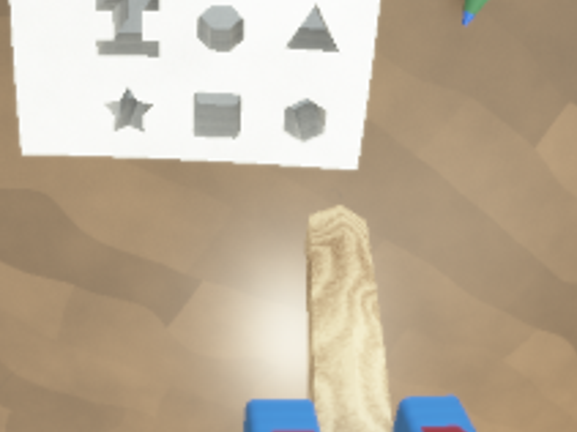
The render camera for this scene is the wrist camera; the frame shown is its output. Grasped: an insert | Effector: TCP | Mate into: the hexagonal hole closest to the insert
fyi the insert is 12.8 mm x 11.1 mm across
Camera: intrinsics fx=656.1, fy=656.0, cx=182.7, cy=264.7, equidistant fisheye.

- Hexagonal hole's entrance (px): (304, 121)
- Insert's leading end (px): (335, 231)
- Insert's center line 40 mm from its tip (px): (347, 396)
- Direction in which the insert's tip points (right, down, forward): [0.12, -0.65, 0.75]
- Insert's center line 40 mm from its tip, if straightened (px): (369, 372)
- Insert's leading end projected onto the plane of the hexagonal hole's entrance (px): (304, 121)
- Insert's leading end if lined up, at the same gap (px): (335, 231)

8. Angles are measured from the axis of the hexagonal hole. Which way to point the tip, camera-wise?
Away from the camera.

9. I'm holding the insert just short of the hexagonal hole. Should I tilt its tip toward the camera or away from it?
Away from the camera.

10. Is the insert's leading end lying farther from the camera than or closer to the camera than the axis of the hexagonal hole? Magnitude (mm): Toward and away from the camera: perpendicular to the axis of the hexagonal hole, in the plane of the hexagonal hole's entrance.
Farther, 0.1 mm
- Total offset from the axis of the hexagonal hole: 0.1 mm
